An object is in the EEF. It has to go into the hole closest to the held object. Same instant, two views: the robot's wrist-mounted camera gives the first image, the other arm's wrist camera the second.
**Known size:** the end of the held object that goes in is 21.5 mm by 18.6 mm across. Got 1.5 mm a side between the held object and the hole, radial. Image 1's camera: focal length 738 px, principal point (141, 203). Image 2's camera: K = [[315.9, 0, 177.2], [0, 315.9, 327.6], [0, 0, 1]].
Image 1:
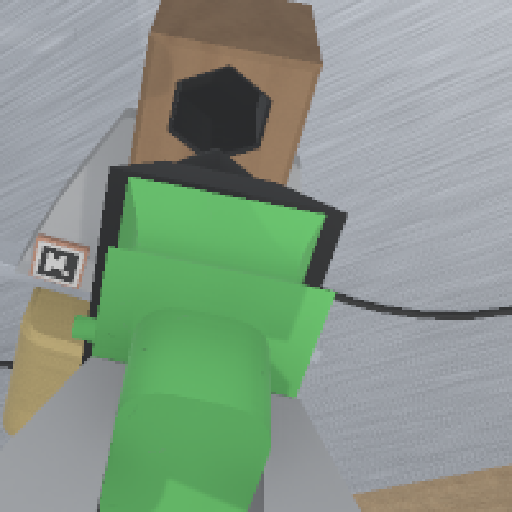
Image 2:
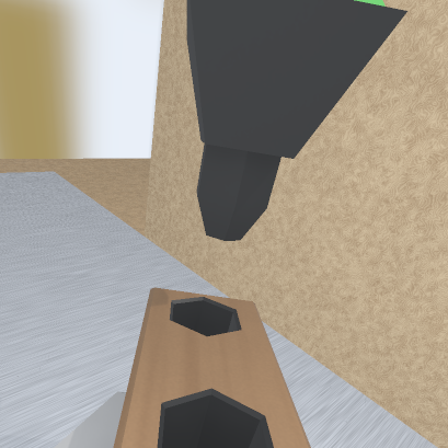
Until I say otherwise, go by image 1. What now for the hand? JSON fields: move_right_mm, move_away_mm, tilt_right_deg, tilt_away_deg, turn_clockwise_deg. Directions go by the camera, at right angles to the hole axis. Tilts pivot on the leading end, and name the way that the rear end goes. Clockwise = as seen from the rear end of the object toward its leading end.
{"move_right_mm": 0.0, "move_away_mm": 0.0, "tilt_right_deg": 0, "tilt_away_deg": 0, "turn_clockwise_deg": 0}
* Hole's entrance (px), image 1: (218, 115)
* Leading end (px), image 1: (212, 171)
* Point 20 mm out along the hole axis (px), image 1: (214, 155)
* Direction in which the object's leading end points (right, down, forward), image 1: [0.13, -0.54, 0.83]
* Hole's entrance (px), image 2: (204, 314)
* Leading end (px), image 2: (222, 235)
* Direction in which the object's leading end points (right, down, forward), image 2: [-0.14, 0.84, 0.53]
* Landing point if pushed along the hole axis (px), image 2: (204, 314)
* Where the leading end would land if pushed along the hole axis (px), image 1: (218, 115)
